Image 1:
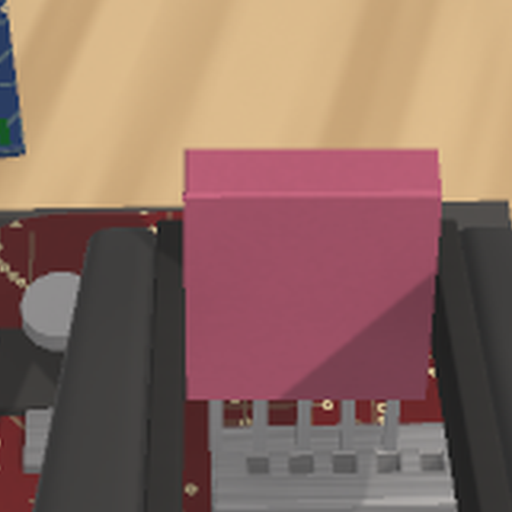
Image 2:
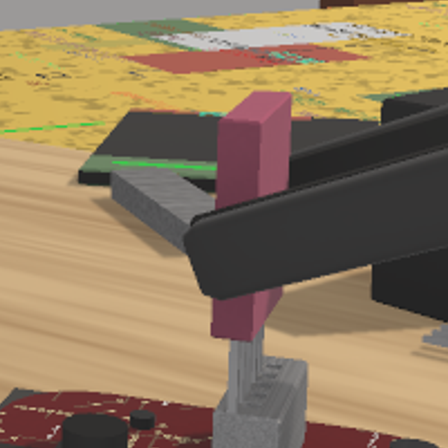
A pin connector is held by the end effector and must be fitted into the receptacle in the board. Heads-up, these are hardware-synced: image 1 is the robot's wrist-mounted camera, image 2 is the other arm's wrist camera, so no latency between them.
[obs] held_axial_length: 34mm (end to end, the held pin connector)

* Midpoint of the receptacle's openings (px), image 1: (344, 462)
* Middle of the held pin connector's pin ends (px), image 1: (302, 445)
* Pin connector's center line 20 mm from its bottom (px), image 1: (307, 290)
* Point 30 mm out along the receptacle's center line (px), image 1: (357, 220)
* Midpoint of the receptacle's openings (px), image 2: (262, 384)
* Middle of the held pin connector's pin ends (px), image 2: (245, 390)
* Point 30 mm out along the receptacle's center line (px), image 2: (273, 135)
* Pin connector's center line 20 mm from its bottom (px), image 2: (251, 224)
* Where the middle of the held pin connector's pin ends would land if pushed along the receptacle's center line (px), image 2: (245, 392)
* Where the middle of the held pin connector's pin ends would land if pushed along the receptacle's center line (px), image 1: (302, 447)
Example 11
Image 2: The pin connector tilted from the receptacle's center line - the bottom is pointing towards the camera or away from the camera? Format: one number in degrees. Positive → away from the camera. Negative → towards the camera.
0.0
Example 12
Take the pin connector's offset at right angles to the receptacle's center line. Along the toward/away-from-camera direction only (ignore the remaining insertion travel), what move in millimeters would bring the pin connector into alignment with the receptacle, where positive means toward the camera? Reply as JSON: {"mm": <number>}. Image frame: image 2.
{"mm": -3.0}
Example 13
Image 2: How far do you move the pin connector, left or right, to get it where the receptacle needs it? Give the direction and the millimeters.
1.9 mm right
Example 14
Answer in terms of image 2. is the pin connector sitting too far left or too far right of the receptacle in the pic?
too far left
